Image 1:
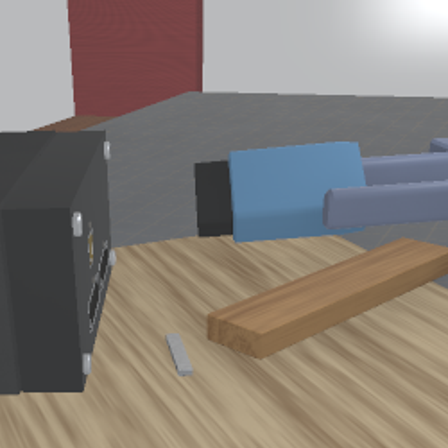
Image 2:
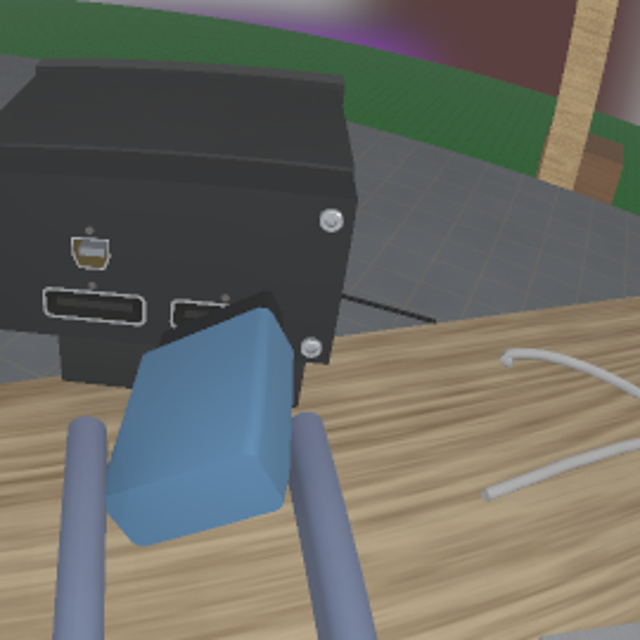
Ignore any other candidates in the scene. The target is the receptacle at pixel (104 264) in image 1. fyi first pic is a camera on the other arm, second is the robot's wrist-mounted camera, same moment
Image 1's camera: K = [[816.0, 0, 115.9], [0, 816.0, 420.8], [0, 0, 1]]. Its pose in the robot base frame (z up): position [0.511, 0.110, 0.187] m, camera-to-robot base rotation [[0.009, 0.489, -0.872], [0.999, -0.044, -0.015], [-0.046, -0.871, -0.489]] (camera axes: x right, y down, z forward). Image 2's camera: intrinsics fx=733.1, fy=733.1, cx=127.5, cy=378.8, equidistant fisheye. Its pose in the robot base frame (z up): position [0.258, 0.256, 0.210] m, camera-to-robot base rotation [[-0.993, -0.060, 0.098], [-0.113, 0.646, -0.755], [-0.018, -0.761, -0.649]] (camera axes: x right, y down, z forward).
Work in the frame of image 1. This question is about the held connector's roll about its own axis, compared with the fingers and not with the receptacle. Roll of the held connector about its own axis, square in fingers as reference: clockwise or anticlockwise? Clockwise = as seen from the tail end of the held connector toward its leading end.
anticlockwise
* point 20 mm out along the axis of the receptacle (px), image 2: (216, 369)
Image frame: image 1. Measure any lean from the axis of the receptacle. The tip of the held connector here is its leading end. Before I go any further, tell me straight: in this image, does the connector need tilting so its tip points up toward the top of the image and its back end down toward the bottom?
Yes
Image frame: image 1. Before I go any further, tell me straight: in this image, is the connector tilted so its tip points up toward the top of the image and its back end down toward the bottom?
No
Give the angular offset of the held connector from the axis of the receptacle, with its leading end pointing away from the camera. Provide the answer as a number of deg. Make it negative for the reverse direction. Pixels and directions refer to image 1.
1
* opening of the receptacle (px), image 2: (223, 319)
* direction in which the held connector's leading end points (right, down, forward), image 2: [0.19, -0.59, 0.78]
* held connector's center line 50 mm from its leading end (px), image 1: (359, 186)
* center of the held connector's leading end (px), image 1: (196, 200)
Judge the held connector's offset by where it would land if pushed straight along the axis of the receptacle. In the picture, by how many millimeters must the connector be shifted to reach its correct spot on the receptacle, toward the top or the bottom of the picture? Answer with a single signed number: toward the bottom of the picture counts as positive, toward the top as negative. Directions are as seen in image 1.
+19 mm
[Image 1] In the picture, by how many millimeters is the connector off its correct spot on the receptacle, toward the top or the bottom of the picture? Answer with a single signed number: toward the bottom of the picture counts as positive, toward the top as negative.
-19 mm
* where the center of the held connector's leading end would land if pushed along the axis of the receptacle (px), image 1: (101, 202)
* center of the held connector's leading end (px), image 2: (221, 325)
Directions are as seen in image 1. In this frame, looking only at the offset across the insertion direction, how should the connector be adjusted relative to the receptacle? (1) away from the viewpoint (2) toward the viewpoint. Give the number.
1
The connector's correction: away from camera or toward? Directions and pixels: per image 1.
Away from the camera.
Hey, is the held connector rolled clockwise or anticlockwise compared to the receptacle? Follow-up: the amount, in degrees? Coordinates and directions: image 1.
anticlockwise, 32°
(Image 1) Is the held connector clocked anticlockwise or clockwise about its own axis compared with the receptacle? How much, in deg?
anticlockwise, 32°
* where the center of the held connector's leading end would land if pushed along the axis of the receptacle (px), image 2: (232, 252)
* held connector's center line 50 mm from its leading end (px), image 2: (190, 502)
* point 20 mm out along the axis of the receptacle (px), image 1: (165, 263)
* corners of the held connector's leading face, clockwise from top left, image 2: (159, 333), (269, 287), (286, 317), (177, 360)
